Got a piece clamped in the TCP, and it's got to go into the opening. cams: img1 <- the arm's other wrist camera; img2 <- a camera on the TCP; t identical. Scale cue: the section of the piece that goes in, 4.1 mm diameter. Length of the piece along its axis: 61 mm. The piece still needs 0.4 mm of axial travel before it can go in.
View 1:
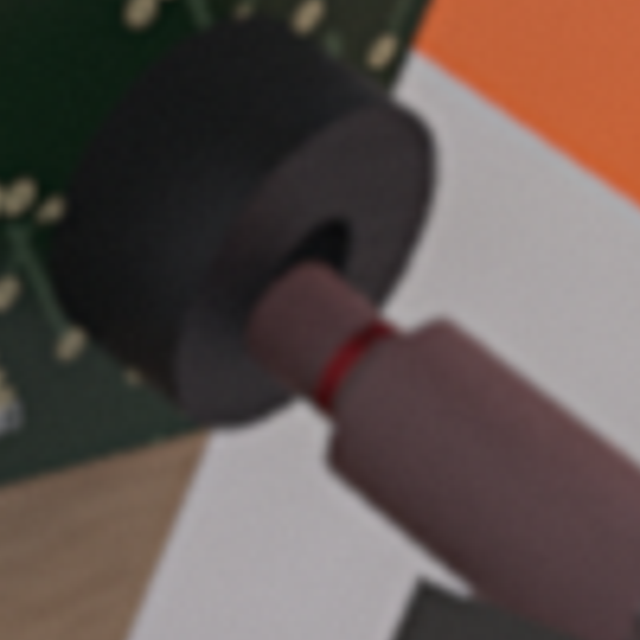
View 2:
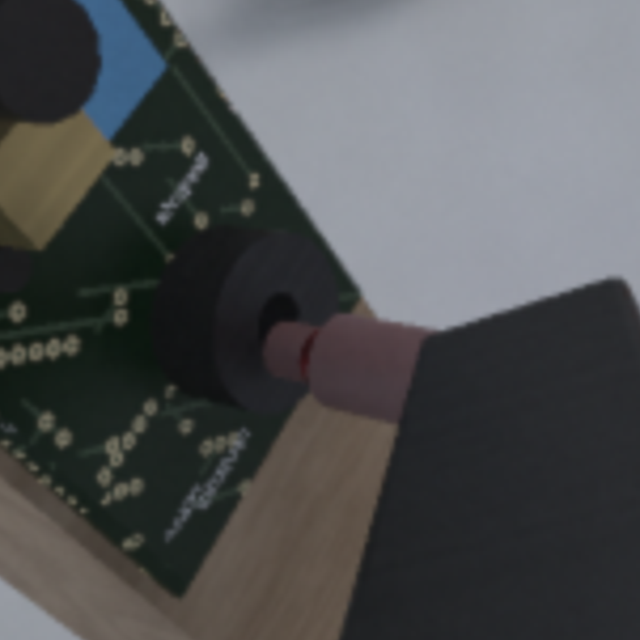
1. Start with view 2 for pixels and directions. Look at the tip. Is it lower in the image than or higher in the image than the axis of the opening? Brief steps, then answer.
Tip at (281,348), opening at (279,323)
Gap along the axis ≈ 0.4 mm
Pushed straight in, it lands at (277,347)
Its miss has a component of 24.6 px toward the bottom of the picture
Scale that way ≈ 13.79 px/mm
Offset = 24.6 / 13.79 = 1.8 mm
Final answer: lower
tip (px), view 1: (284,311)
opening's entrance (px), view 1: (311,272)
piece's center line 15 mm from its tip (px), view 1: (603,568)
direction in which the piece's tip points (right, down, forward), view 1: [-0.72, -0.61, 0.33]
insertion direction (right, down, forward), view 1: [-0.73, -0.58, 0.36]
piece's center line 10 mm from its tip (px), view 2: (392,372)
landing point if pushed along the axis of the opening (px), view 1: (275,304)
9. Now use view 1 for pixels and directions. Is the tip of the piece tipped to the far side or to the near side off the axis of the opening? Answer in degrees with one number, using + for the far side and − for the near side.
-1
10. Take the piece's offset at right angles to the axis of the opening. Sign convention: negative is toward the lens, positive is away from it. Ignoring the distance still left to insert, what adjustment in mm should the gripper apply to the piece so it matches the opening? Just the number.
0.8
